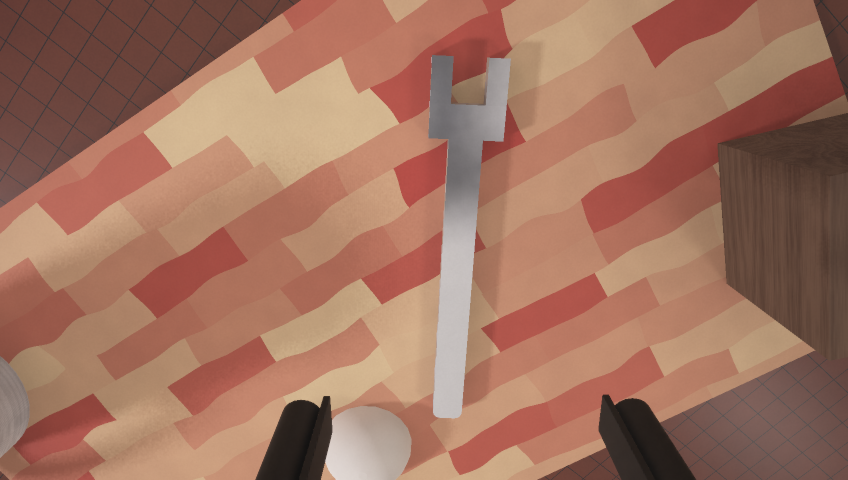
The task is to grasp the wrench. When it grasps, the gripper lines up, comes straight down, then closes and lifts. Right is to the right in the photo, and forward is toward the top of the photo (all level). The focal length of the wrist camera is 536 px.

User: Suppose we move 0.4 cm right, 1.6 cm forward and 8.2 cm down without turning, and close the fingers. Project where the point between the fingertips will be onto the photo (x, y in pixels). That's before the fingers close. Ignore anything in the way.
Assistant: (460, 244)

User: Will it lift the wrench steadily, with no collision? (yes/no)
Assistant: no
